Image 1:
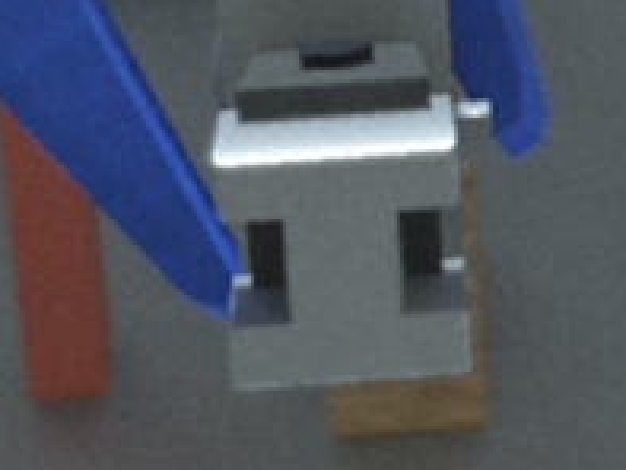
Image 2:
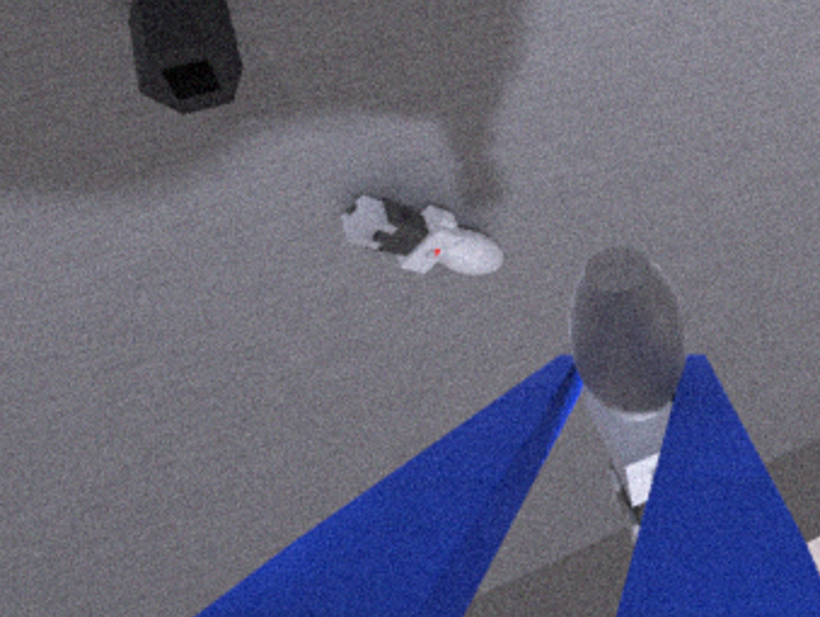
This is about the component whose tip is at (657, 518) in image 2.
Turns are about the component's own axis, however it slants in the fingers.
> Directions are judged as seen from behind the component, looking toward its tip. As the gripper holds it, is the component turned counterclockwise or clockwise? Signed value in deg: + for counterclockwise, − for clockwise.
28
